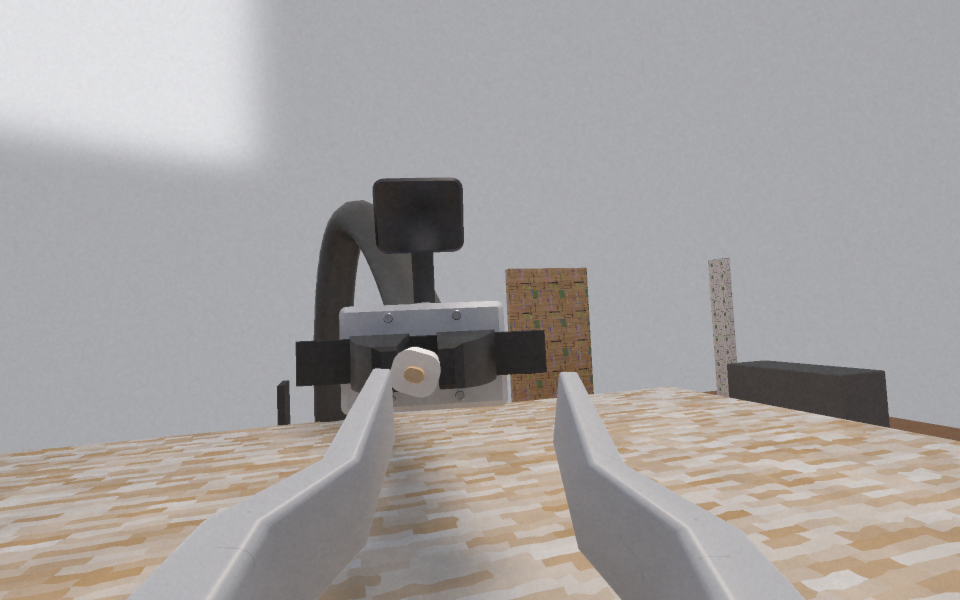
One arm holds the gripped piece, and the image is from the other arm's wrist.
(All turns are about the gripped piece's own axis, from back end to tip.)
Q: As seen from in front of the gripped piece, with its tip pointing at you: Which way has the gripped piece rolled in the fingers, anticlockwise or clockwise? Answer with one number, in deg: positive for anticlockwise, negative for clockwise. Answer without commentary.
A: -19

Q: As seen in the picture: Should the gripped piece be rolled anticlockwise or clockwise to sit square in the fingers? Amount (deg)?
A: Anticlockwise, 19 degrees
